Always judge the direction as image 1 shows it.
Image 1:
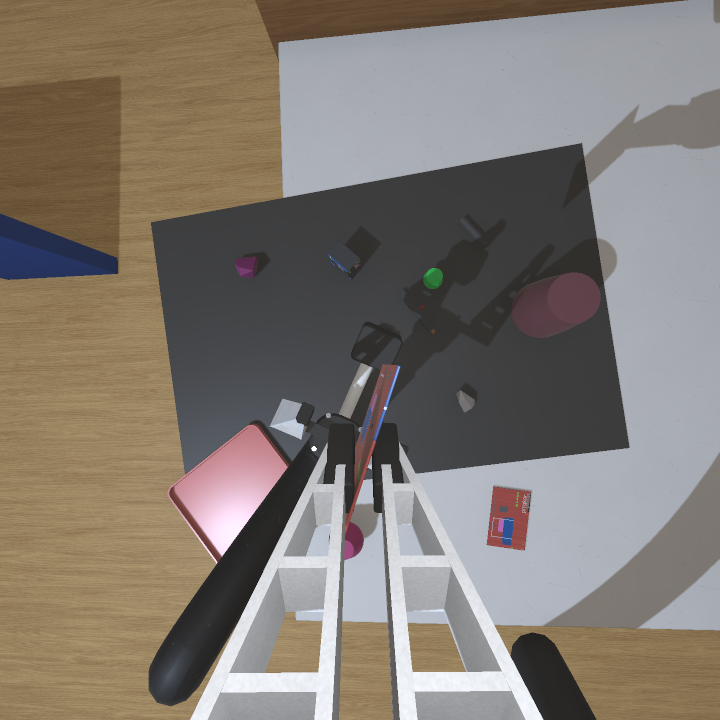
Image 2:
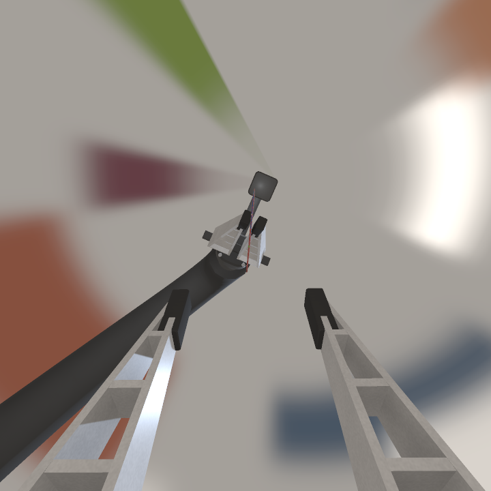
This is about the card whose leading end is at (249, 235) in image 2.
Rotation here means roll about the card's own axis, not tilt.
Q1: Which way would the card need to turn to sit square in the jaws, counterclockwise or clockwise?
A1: Counterclockwise
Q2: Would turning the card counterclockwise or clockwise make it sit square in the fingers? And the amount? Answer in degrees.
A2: Counterclockwise, 18.8 degrees
